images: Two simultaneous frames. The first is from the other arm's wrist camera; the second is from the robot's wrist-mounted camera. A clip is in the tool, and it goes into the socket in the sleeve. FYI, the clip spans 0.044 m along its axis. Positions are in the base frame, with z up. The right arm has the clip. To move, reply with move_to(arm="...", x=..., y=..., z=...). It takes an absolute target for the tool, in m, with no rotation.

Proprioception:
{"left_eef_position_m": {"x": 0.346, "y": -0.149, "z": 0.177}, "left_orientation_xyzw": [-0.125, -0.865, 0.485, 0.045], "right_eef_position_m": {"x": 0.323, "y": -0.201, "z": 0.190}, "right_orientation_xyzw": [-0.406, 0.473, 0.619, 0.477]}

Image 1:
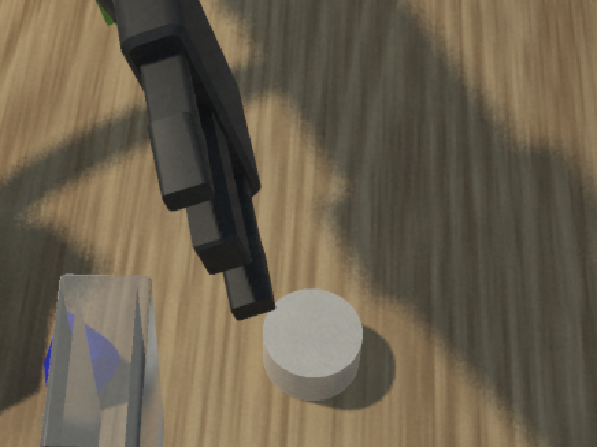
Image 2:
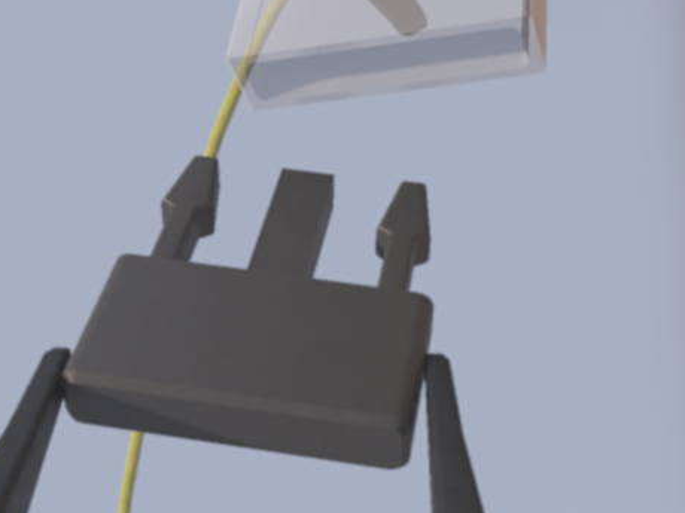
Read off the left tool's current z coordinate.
0.177
